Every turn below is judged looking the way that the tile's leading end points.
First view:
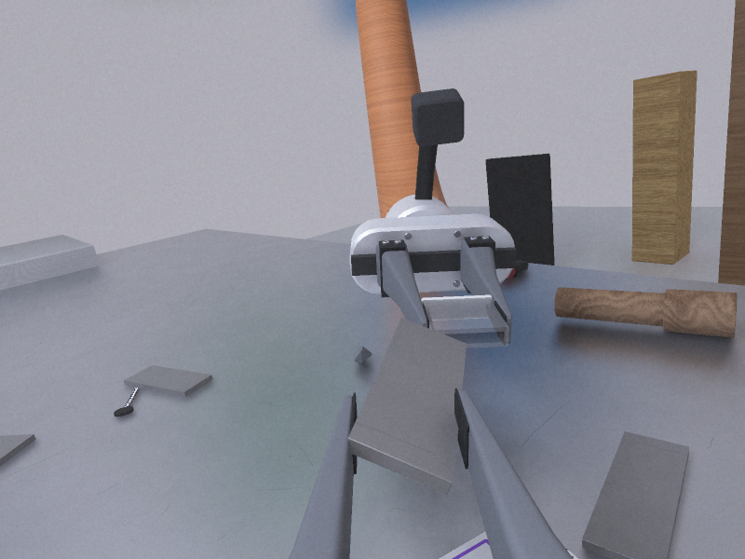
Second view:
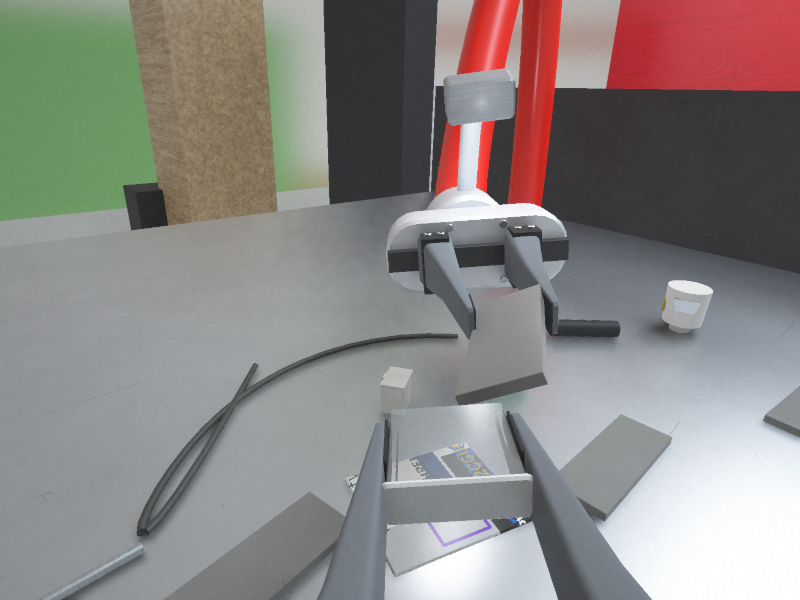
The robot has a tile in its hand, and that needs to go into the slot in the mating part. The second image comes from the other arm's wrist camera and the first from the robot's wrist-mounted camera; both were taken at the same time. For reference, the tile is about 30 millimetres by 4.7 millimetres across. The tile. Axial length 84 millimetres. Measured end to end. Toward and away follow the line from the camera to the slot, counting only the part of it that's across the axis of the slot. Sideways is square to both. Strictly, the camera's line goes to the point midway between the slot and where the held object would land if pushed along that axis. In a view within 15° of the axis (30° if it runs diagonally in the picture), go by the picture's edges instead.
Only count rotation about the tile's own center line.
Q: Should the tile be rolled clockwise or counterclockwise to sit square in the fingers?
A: Counterclockwise
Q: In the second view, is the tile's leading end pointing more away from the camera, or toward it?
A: Toward
